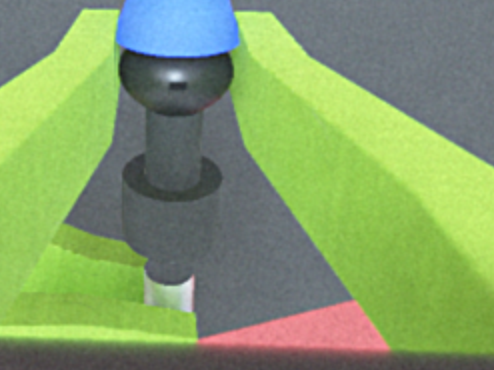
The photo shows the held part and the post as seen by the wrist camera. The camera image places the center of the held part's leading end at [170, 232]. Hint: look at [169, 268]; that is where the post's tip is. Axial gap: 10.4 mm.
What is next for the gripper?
It's lined up and straight, so push it straight on.

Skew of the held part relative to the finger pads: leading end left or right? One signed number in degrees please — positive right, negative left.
0
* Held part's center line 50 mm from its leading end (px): [176, 31]
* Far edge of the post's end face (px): [169, 252]
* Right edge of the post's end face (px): [194, 270]
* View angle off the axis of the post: 51°
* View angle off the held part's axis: 54°
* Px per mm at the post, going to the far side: 2.8
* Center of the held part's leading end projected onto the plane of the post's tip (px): [169, 268]
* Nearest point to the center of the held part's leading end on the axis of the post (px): [170, 232]
